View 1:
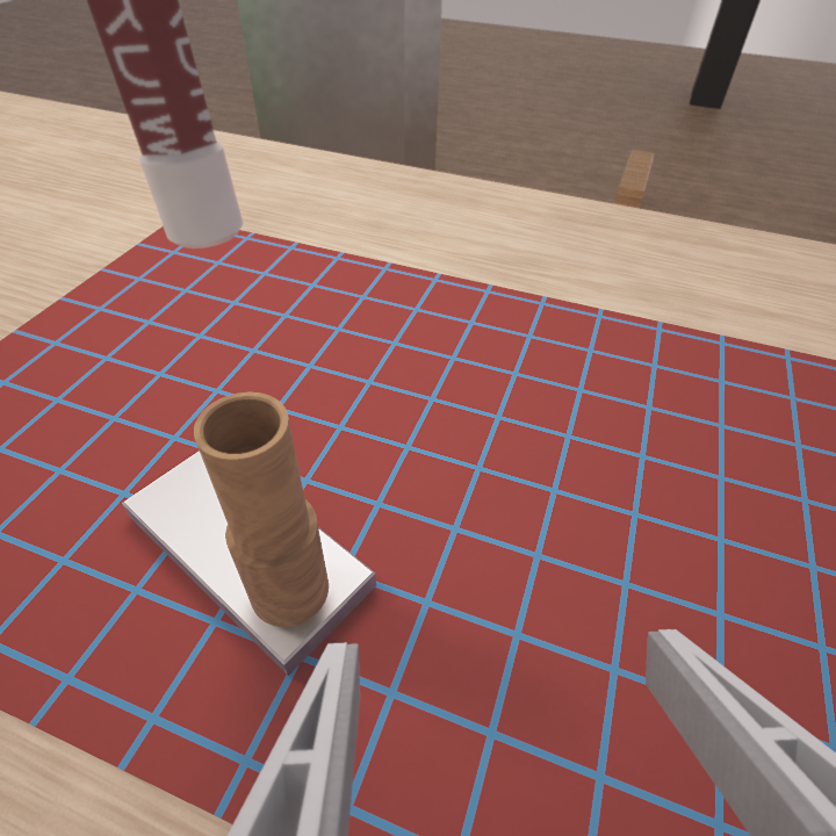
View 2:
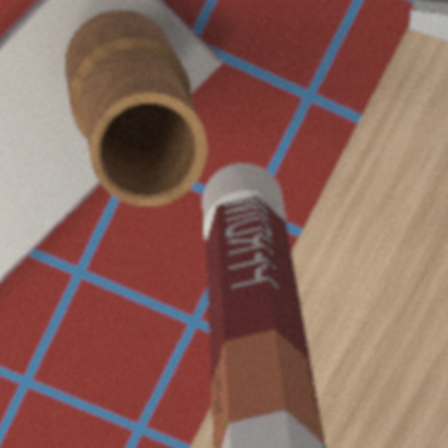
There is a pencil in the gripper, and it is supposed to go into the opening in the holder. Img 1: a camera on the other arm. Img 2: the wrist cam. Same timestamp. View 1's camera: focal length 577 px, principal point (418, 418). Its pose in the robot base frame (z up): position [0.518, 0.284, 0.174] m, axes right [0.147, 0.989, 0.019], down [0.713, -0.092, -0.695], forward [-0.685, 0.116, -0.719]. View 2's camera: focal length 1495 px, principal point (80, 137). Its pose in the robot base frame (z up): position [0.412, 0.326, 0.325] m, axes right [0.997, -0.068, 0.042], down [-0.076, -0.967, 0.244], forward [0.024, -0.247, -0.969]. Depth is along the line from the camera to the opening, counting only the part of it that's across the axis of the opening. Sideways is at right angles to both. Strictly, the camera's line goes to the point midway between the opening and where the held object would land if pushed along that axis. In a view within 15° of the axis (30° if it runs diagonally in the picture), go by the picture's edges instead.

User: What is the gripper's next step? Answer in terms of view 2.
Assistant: Tilt the pencil's tail end 7 degrees right, pivoting on its leading end. Shift the pencil 10 mm left and 2 mm away from the camera. Then push it straight in.
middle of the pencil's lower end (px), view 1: (207, 235)
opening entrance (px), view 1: (241, 423)
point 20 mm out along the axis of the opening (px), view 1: (220, 350)
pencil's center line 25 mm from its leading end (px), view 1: (142, 27)
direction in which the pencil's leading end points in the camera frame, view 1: [0.07, 0.76, 0.65]
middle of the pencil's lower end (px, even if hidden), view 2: (242, 197)
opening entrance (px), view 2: (148, 150)
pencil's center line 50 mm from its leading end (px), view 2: (260, 369)
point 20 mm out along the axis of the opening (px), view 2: (159, 182)
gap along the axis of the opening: 48 mm
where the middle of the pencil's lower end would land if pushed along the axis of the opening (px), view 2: (200, 116)
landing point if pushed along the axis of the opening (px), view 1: (264, 452)
